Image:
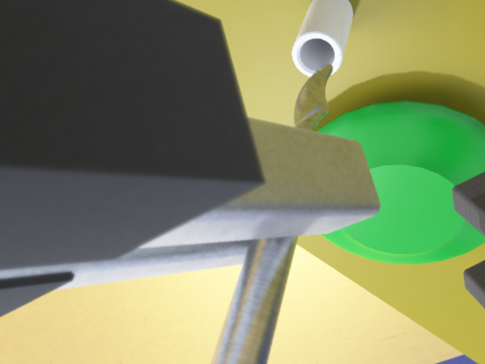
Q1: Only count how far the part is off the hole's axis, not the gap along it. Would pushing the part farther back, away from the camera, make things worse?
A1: No

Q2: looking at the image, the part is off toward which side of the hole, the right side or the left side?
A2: the right side

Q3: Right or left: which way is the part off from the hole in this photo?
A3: It's off to the right.
